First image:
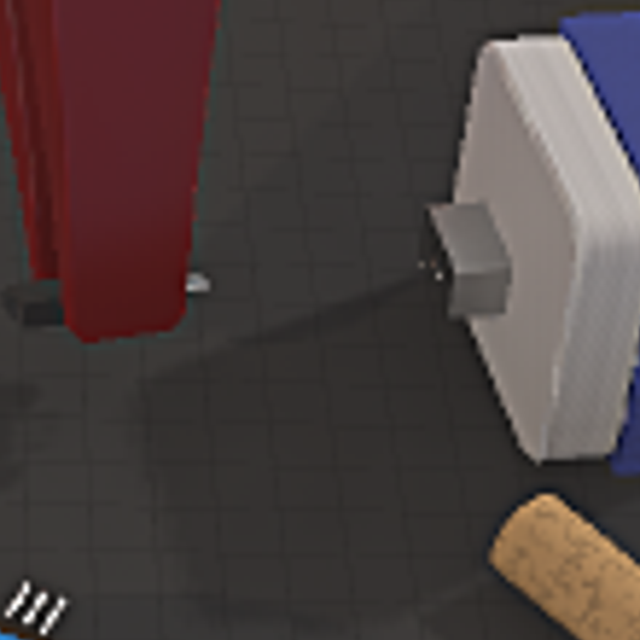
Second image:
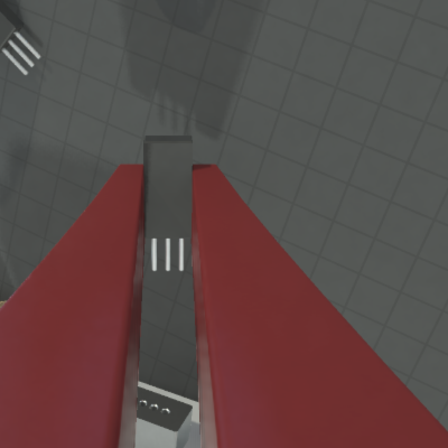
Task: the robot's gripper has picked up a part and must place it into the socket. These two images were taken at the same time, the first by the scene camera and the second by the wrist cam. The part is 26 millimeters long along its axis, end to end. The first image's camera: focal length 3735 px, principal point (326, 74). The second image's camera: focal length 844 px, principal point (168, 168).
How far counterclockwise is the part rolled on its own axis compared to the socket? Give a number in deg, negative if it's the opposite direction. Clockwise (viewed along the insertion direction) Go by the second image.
23
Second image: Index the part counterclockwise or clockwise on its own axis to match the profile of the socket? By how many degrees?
clockwise, 23°
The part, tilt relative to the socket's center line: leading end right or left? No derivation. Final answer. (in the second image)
right
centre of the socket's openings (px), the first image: (436, 262)
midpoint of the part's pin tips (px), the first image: (201, 280)
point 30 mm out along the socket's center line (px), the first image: (222, 279)
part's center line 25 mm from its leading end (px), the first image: (21, 306)
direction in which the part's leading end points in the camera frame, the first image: [0.93, -0.12, 0.34]
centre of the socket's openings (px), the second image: (153, 407)
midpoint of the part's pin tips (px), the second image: (168, 269)
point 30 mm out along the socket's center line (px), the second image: (167, 282)
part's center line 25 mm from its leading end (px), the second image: (168, 145)
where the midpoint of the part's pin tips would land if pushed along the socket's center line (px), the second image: (153, 407)
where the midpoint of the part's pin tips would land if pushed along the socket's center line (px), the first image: (436, 261)
